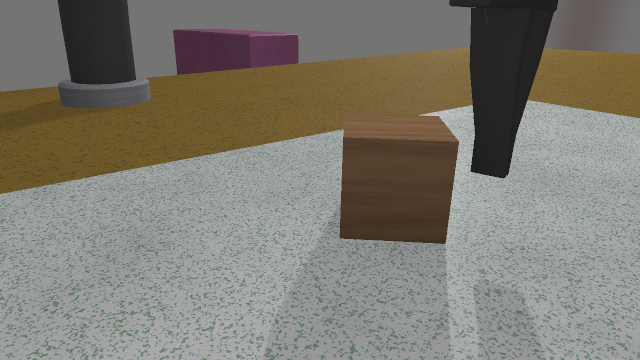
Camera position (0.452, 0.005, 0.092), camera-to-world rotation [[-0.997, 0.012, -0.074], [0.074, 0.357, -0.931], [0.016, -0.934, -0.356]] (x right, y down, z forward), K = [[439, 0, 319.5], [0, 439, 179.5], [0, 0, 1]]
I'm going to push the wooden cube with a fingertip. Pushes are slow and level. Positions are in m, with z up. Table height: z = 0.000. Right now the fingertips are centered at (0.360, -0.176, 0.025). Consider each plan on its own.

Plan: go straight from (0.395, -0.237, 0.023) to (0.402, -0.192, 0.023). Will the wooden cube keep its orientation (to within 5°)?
Yes.

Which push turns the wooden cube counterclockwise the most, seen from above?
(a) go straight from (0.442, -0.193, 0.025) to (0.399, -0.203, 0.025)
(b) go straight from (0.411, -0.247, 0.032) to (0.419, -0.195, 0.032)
(b)

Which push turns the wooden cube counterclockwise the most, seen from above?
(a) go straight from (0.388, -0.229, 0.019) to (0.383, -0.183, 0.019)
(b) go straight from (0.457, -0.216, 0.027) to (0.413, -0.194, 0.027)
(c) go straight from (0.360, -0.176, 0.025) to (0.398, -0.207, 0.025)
(c)

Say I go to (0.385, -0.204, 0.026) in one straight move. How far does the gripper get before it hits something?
About 0.015 m

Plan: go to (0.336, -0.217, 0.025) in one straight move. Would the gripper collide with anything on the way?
No

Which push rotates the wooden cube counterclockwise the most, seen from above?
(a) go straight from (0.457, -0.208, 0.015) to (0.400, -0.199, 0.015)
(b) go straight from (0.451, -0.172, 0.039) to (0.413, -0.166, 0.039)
(b)

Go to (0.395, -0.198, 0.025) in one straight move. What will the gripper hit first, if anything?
The wooden cube
